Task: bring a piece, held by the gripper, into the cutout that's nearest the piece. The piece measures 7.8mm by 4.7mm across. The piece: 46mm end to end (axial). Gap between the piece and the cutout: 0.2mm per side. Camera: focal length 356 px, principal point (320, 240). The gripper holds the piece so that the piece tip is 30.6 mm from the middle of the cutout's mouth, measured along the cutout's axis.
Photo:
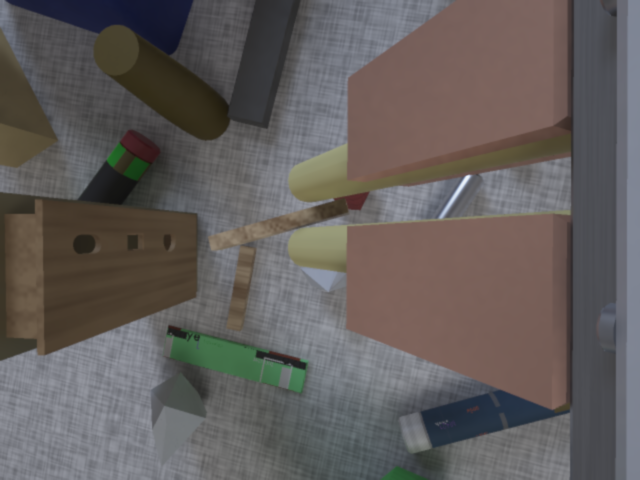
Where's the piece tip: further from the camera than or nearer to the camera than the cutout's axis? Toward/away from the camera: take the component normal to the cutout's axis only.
nearer
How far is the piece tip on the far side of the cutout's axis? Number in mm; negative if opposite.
-3.2
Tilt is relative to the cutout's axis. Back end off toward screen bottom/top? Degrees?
Toward screen top, 16°
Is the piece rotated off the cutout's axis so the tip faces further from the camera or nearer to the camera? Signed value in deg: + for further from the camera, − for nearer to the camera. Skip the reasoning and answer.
0
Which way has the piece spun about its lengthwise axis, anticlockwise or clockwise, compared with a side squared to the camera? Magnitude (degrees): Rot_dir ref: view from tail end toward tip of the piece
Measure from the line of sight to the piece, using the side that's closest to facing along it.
clockwise, 6 degrees
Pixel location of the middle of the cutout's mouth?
(135, 242)
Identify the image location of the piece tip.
(214, 243)
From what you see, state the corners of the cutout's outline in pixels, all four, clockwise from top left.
(128, 234), (143, 234), (143, 248), (128, 250)
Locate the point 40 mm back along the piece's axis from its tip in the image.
(330, 210)
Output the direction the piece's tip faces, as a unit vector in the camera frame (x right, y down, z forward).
[-0.96, 0.26, 0.12]
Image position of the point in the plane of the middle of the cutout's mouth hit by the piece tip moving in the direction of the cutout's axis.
(129, 242)
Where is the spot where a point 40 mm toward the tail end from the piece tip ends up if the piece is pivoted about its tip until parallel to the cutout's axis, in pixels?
(334, 244)
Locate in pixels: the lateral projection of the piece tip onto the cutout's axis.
(218, 242)
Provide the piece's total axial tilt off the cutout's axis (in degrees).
16 degrees
